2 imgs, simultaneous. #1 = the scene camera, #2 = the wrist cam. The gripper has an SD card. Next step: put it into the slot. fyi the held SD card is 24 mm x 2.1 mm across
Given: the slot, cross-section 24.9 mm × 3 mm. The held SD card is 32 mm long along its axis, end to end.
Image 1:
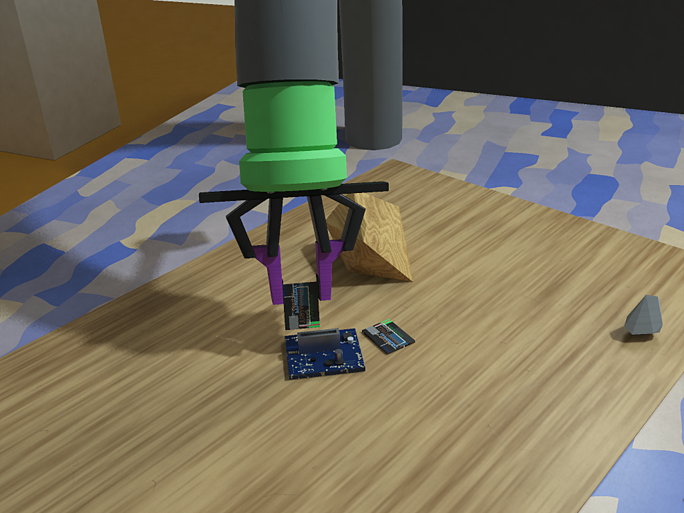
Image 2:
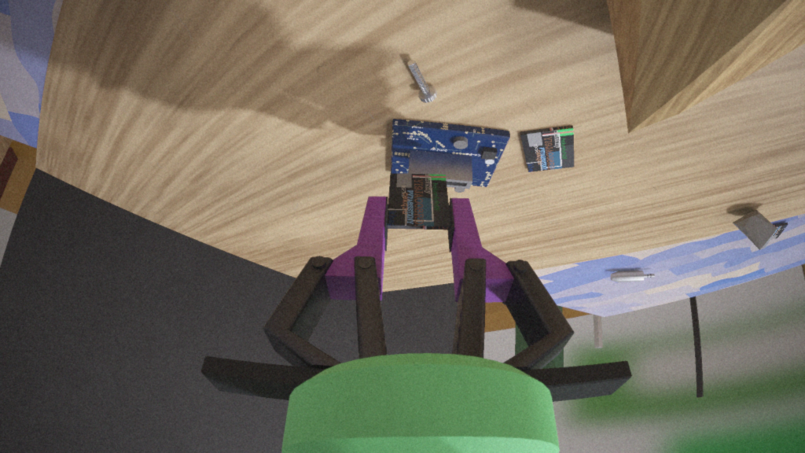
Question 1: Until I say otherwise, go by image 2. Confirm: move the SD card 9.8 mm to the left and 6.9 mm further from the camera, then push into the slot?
No. That move goes the wrong way. Swing the SD card's tail end 3° to the left and 21° further from the camera, pivoting on its leading end. Turn it 3° clockwise, as seen from its tail end. Shift the SD card 9.8 mm to the right and 6.9 mm further from the camera. Then guide it straight in.
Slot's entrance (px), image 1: [318, 333]
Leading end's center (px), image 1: [302, 328]
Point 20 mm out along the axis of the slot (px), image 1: [316, 309]
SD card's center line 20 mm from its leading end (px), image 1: [300, 300]
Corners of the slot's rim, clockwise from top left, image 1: [300, 333], [336, 330], [336, 332], [300, 336]
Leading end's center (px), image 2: [417, 175]
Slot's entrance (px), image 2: [439, 182]
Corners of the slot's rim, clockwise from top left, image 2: [412, 178], [467, 183], [466, 186], [411, 181]
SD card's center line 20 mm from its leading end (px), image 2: [418, 206]
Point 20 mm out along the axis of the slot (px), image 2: [438, 222]
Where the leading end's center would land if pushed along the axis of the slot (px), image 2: [418, 173]
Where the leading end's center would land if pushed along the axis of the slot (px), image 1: [302, 329]
